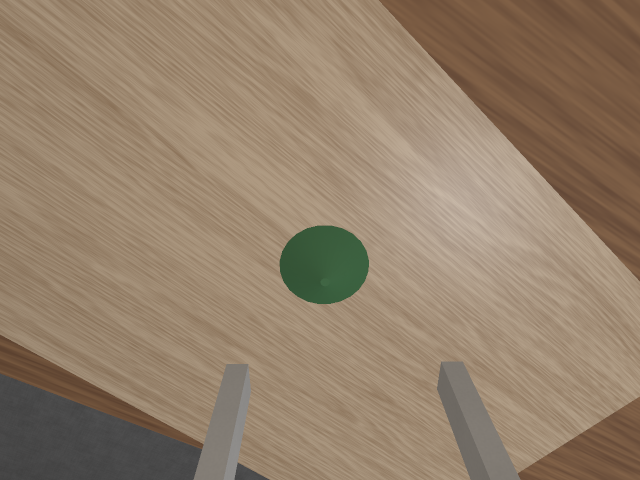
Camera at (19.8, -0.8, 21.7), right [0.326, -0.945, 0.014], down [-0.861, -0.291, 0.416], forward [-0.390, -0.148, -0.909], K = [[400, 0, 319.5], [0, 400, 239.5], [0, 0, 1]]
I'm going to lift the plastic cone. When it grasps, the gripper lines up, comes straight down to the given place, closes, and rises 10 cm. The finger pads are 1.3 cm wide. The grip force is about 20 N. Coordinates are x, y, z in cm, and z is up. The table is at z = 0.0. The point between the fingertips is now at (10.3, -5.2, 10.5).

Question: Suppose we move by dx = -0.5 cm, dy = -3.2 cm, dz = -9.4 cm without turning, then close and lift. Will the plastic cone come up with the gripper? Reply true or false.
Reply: false

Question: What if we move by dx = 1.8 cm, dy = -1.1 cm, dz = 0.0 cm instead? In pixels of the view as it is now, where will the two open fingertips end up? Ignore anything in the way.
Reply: (293, 344) and (487, 341)

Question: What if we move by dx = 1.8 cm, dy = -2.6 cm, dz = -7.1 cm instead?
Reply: (327, 261) and (458, 260)

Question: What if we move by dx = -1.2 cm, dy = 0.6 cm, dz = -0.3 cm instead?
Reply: (227, 387) and (407, 385)

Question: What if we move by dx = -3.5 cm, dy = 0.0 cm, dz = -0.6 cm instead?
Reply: (230, 426) and (396, 423)
